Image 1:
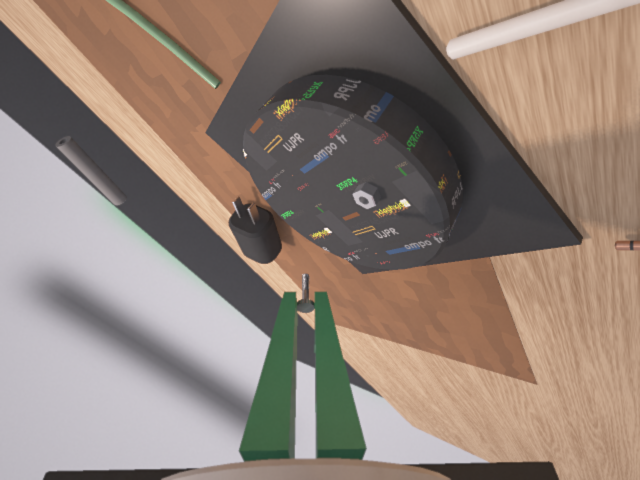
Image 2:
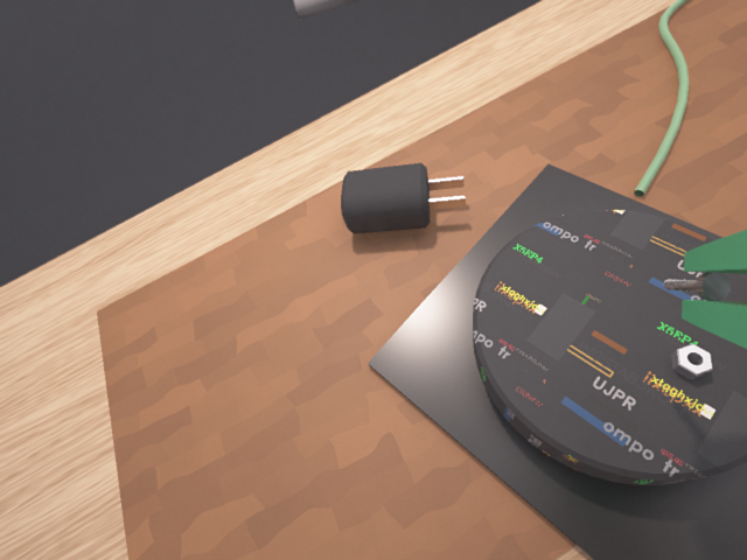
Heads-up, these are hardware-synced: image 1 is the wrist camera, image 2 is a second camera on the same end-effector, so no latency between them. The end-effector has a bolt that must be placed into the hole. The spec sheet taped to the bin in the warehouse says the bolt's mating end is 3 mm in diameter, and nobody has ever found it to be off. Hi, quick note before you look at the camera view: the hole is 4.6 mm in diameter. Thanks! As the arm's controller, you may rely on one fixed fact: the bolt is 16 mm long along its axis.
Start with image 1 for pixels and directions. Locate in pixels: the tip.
(305, 275)
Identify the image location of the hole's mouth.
(363, 200)
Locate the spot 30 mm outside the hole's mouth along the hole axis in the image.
(328, 257)
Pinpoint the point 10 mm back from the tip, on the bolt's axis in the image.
(305, 295)
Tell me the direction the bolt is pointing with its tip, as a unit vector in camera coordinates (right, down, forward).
[-0.02, -0.71, 0.70]
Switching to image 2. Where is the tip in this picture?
(668, 284)
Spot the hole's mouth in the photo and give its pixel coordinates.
(695, 358)
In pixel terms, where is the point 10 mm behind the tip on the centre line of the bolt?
(696, 285)
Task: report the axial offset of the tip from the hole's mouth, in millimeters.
34.0
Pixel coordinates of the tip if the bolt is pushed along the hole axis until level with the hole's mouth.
(630, 332)
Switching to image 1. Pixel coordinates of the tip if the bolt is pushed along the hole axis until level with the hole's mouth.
(343, 216)
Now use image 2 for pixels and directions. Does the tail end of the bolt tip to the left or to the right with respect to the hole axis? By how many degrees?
11° right
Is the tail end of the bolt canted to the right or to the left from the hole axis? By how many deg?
11° right
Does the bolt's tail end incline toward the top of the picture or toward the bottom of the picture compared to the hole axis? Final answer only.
Down
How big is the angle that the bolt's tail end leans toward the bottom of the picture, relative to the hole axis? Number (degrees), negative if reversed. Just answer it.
31
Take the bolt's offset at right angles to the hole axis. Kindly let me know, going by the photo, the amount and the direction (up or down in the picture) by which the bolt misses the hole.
Up, 10.8 mm
